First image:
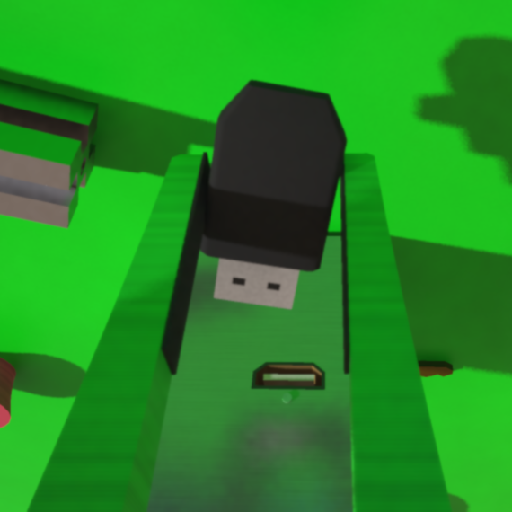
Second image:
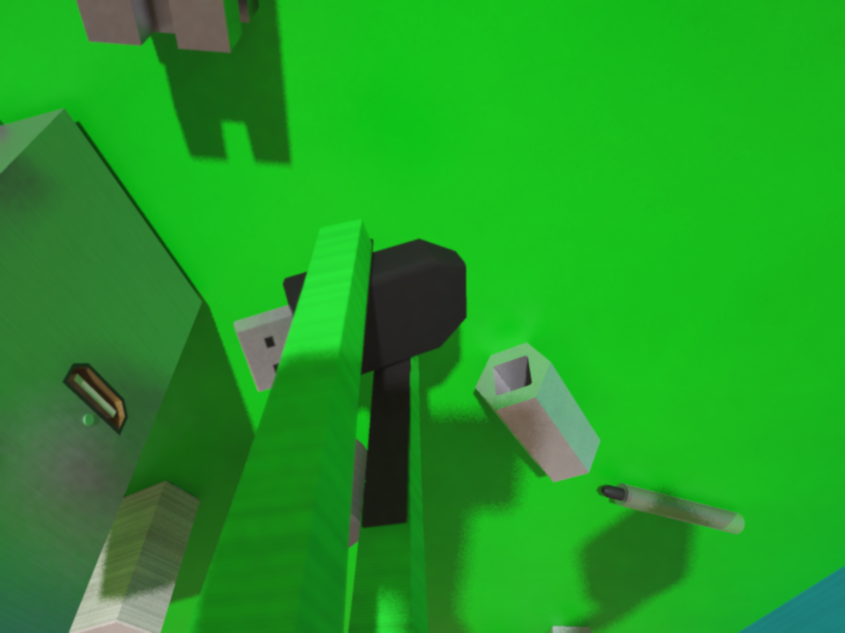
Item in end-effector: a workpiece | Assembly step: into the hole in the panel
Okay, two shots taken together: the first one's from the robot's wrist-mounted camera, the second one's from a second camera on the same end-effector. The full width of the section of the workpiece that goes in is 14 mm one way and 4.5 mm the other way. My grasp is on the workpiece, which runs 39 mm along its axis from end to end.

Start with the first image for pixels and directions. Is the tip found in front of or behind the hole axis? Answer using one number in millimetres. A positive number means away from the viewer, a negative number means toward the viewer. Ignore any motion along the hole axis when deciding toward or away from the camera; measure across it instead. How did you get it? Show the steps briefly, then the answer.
The first image: tip at x=253, y=297, hole at x=288, y=375
The second image: tip at x=245, y=354, hole at x=99, y=395
Let g be the gap along the axis, d the offset away from the first image's camera, and s the offset to the right in the first image
s ≈ -4.7 mm
In the first image it looks 14.2 mm out along the axis: 0.47 g + 0.88 d + 0.03 s = 14.2
In the second image it looks 21.2 mm out along the axis: 0.77 g + 0.34 d + 0.54 s = 21.2
Solving: g = 30.9 mm, d = -0.2 mm
Final answer: -0.2

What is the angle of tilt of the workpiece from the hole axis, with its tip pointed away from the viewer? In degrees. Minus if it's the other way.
-22

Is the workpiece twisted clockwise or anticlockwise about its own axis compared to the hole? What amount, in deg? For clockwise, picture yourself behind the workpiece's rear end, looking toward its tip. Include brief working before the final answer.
Across its tip, its midline runs from x=215, y=292 to x=291, y=303
Matched to the hole, that would run from x=215, y=291 to x=291, y=303
So it's rolled about 1° anticlockwise
Final answer: 1 degree anticlockwise

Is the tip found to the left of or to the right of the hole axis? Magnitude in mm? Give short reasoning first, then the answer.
Tip at x=253, y=297, hole at x=288, y=375
Gap along the axis ≈ 30.9 mm
Pushed straight in, it lands at x=267, y=379
Its miss has a component of 21.6 px to the left
Scale that way ≈ 4.62 px/mm
Offset = 21.6 / 4.62 = 4.7 mm
Final answer: 4.7 mm left

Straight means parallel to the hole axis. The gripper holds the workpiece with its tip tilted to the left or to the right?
The tip is tilted to the left.

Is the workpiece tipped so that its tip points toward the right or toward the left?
Its tip points toward the left.
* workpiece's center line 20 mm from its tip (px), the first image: x=271, y=197
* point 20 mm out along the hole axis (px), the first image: x=283, y=325
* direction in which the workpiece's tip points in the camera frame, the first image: [-0.19, 0.92, 0.35]
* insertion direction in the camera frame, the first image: [0.02, 0.70, 0.71]
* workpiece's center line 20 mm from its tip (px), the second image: x=361, y=317
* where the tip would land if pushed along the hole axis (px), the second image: x=80, y=384
